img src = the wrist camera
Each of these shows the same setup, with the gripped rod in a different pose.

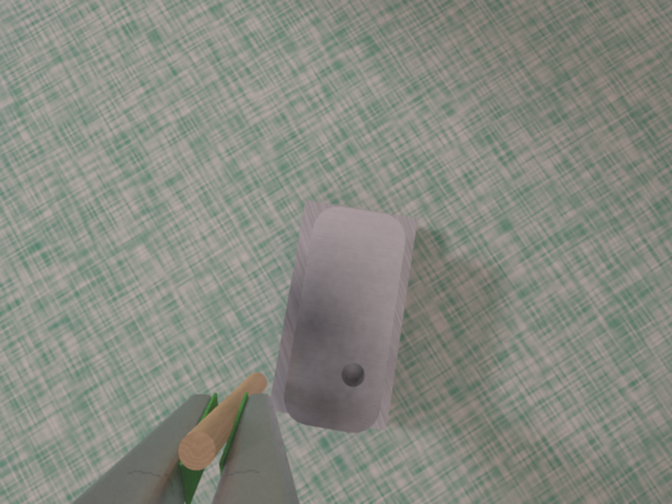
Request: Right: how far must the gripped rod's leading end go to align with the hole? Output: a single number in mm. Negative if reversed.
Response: 29
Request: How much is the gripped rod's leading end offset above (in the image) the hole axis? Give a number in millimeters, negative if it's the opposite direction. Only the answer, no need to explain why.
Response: -2
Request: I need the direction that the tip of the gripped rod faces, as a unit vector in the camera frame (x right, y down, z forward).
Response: [-0.01, 0.10, 0.99]

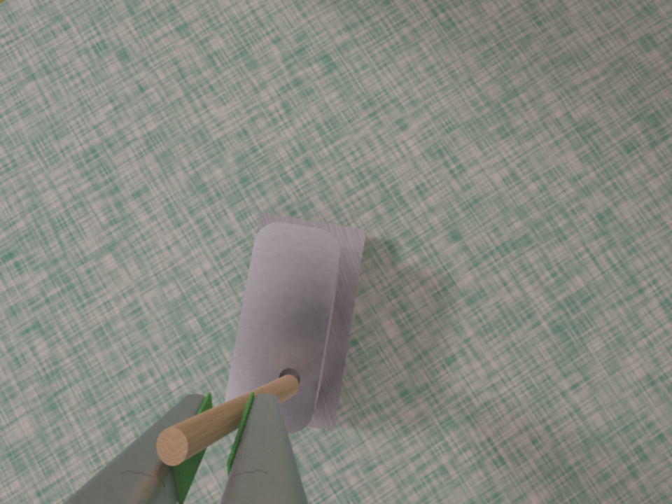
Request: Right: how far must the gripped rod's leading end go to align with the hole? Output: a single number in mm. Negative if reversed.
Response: -1
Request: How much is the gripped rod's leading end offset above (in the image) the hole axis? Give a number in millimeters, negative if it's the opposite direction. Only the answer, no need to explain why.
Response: 0
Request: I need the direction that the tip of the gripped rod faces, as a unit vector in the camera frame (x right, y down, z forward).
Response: [0.26, 0.12, 0.96]

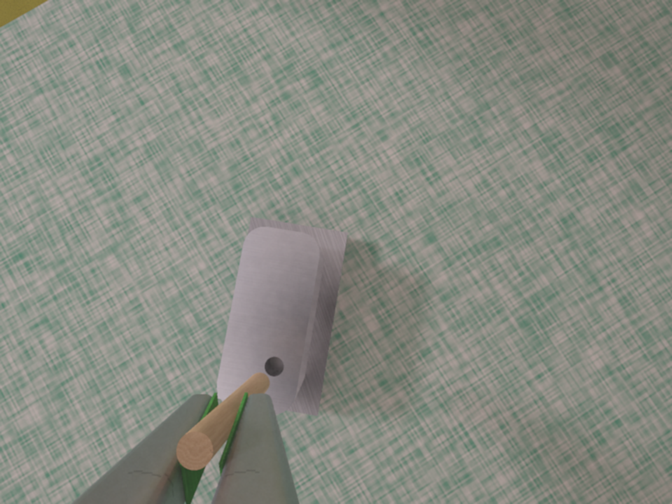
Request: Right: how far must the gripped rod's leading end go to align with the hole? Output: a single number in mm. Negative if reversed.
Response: 0
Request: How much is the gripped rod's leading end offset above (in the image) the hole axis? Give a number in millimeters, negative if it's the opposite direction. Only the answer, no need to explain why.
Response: 0
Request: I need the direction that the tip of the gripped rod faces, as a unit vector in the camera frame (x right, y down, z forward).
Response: [0.02, 0.11, 0.99]

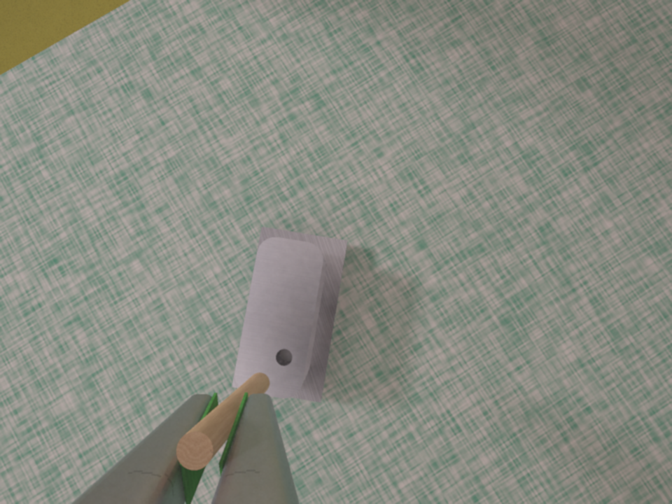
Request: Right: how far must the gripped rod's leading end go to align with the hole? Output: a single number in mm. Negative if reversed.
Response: 0
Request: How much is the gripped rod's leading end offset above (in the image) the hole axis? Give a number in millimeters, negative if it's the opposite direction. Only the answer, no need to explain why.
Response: 0
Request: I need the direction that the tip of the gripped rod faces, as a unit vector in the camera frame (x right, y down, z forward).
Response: [0.02, 0.11, 0.99]

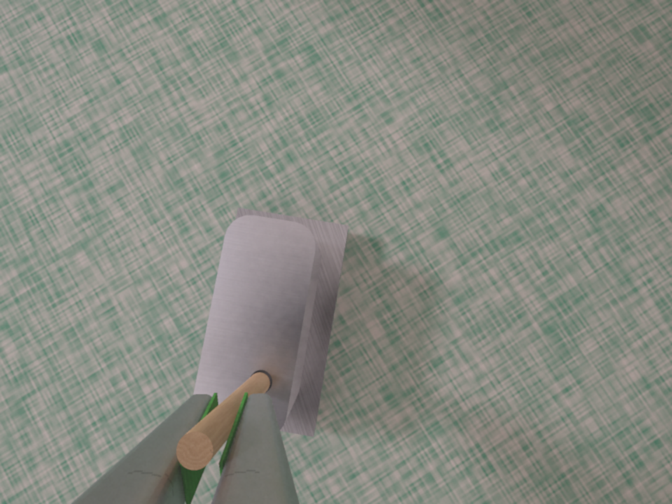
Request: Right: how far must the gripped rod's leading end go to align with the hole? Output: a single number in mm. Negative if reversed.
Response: 0
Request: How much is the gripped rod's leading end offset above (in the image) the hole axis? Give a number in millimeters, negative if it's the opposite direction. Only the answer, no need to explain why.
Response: 0
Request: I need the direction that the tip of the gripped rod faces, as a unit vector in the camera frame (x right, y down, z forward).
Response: [0.02, 0.11, 0.99]
